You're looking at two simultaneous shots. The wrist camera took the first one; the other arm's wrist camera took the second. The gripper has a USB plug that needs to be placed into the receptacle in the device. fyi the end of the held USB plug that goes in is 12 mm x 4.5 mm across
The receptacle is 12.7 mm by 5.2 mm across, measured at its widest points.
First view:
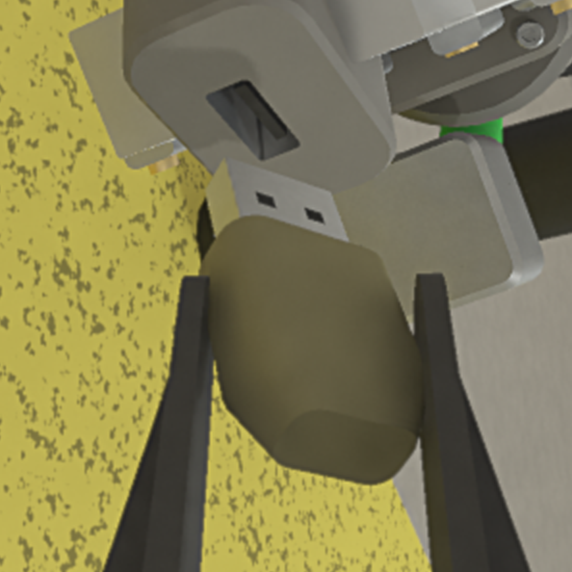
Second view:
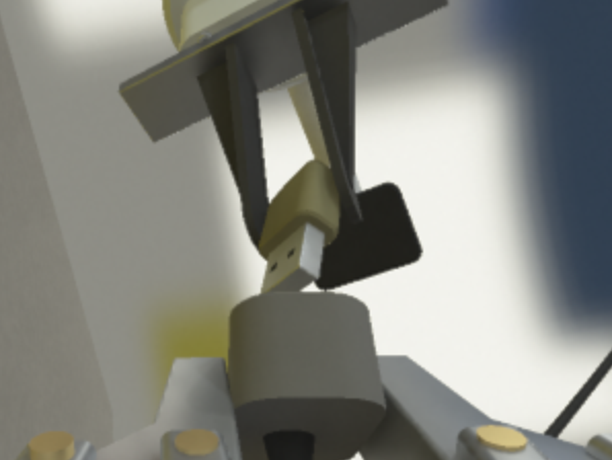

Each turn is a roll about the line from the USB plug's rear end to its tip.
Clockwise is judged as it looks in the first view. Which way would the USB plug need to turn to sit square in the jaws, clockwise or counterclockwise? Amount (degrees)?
30 degrees counterclockwise
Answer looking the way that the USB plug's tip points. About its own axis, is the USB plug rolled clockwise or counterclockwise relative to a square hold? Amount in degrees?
30 degrees clockwise
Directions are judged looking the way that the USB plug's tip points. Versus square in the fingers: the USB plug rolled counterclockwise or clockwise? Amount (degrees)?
30 degrees clockwise
